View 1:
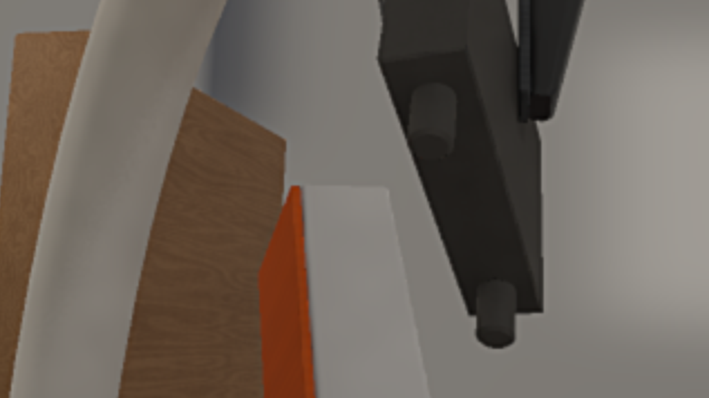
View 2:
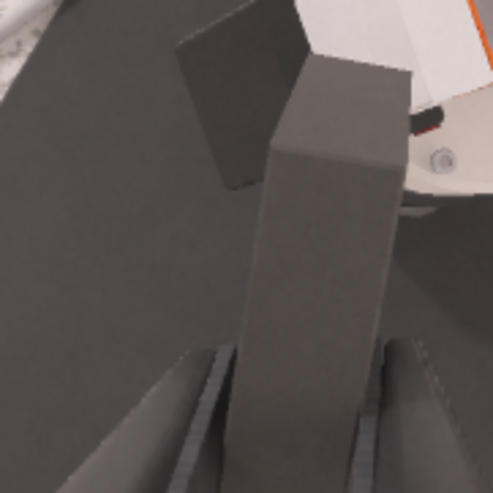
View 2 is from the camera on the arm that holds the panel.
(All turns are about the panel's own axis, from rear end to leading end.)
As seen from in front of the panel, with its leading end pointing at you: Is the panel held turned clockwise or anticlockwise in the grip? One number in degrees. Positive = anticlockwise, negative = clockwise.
13
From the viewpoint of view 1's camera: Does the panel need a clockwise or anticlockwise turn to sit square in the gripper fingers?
Clockwise
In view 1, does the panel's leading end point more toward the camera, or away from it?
Toward
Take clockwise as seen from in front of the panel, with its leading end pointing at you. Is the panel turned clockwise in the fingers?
No
